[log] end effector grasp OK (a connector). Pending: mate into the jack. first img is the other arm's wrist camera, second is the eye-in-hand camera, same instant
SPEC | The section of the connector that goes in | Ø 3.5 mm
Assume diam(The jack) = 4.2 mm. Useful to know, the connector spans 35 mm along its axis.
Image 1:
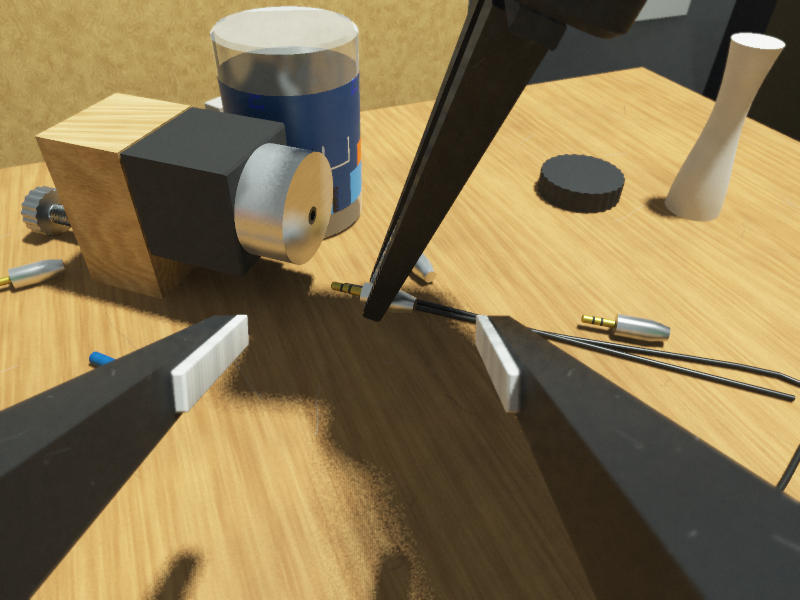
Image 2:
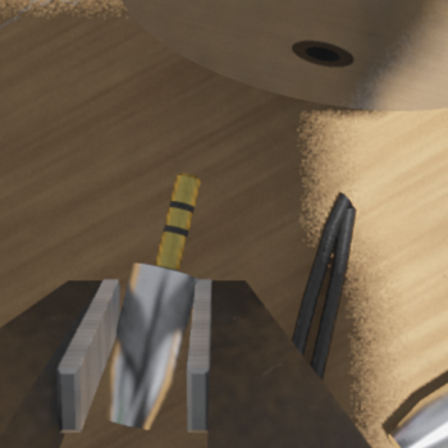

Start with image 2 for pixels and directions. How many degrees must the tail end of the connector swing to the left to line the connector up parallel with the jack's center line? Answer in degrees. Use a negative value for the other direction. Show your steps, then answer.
Leading end at (189, 175)
30 mm back along its center line: (138, 384)
If it were straight, that would be at (136, 384)
The difference has a component of 1.5 px to the right
At about 7.3 px/mm, that's 1.5 / 7.3 = 0.2 mm
Its tail end leans asin(0.2 / 30) = 0° that way
Final answer: 0
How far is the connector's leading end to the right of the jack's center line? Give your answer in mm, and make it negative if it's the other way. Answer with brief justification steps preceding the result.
Leading end at (189, 175), jack at (322, 54)
Gap along the axis ≈ 13.4 mm
Pushed straight in, it lands at (212, 86)
Its miss has a component of 98.7 px to the left
Scale that way ≈ 7.65 px/mm
Offset = 98.7 / 7.65 = 12.9 mm
Final answer: -12.9
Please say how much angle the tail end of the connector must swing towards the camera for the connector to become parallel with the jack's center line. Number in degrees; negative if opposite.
+1
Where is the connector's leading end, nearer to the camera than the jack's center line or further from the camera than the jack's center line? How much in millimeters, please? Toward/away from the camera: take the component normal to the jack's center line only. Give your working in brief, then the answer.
Image 2: leading end at (189, 175), jack at (322, 54)
Image 1: leading end at (332, 285), jack at (312, 215)
Let g be the gap along the axis, d the offset away from image 2's camera, and s the offset to the right in image 2
s ≈ -12.9 mm
In image 2 it looks 20.3 mm out along the axis: 0.94 g + 0.35 d + 0.02 s = 20.3
In image 1 it looks 25.9 mm across the axis (down is positive): 0.83 d - 0.56 s = 25.9
Solving: g = 13.5 mm, d = 22.5 mm
Final answer: further, 22.5 mm
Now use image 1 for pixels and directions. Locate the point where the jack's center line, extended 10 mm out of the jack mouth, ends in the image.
(335, 220)
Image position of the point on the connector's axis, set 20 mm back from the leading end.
(378, 296)
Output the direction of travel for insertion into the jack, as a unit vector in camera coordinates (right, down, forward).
[-0.95, -0.23, 0.23]
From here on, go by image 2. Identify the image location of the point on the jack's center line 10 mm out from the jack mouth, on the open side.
(303, 133)
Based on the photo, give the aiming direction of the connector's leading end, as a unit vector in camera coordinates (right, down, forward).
[0.23, -0.97, 0.11]
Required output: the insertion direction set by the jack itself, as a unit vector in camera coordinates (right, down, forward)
[0.24, -0.96, 0.13]
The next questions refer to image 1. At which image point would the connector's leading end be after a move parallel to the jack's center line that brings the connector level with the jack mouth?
(302, 277)
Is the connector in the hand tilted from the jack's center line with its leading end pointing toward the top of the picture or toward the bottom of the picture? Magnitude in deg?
0°
